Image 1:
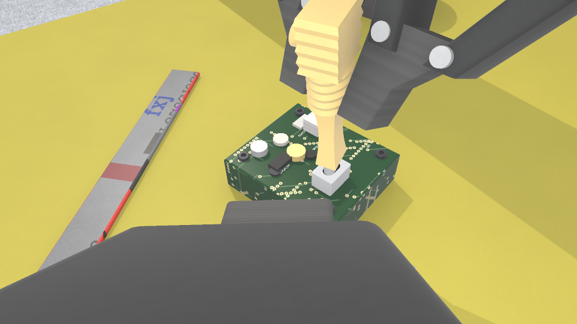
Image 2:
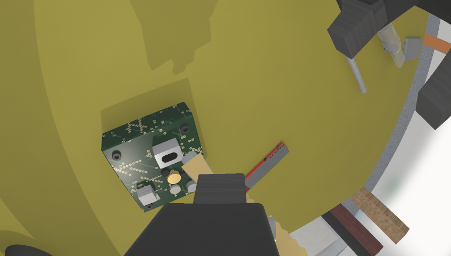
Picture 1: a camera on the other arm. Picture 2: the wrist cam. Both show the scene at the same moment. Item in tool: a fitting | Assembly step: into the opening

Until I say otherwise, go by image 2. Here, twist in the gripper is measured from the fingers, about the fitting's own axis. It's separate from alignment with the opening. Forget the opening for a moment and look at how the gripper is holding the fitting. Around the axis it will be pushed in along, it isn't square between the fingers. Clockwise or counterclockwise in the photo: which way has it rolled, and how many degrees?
counterclockwise, 18 degrees
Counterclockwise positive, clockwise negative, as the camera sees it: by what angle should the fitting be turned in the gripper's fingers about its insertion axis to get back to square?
-18°
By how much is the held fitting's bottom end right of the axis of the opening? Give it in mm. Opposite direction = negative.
7.7
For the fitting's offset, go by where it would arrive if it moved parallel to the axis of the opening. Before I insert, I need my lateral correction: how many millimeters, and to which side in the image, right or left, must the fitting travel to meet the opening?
7.7 mm, left
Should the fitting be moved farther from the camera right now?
Yes
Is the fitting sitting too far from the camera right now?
No
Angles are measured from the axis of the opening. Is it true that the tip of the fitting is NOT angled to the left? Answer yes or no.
no
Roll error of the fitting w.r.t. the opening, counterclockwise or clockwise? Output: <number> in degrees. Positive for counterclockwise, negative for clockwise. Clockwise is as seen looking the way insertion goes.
13
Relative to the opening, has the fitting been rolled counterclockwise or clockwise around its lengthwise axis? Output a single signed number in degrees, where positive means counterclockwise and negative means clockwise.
13
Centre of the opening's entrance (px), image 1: (331, 168)
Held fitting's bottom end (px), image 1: (331, 167)
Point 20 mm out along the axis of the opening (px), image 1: (335, 125)
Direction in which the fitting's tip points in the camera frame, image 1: [0.08, 0.61, 0.79]
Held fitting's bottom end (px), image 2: (188, 156)
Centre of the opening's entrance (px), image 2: (169, 157)
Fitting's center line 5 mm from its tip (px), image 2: (193, 163)
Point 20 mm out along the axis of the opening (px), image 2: (182, 188)
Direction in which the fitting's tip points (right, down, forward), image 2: [-0.53, -0.45, 0.72]
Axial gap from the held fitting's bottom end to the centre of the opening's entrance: 9.7 mm
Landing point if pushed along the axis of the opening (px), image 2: (182, 143)
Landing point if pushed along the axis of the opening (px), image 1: (329, 187)
